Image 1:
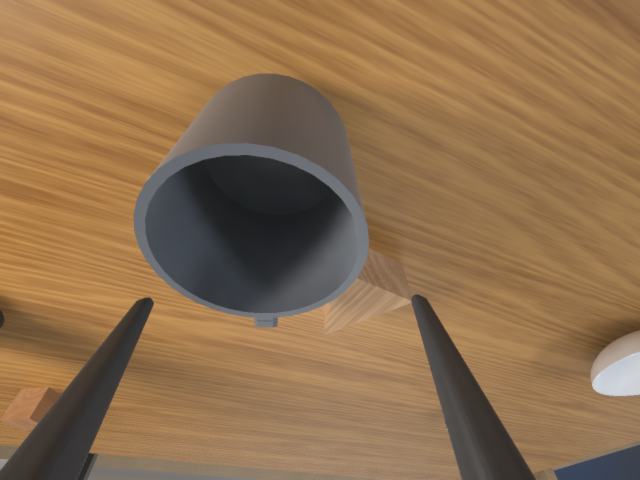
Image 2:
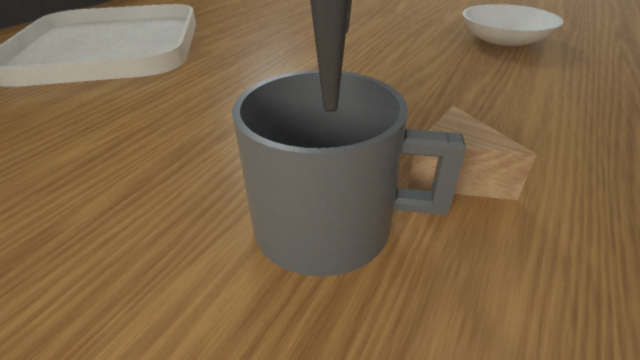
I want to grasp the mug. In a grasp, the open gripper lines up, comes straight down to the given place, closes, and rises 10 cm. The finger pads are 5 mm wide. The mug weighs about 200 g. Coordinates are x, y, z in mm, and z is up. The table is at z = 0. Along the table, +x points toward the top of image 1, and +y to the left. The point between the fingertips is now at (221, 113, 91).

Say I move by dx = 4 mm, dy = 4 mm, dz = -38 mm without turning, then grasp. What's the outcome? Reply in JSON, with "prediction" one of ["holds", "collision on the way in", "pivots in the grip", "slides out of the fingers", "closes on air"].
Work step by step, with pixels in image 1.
Open fingertips: (174, 221) and (381, 220)
Their height above the table: 53 mm
Way in: a finger hits the mug at (152, 257).
Answer: {"prediction": "collision on the way in"}
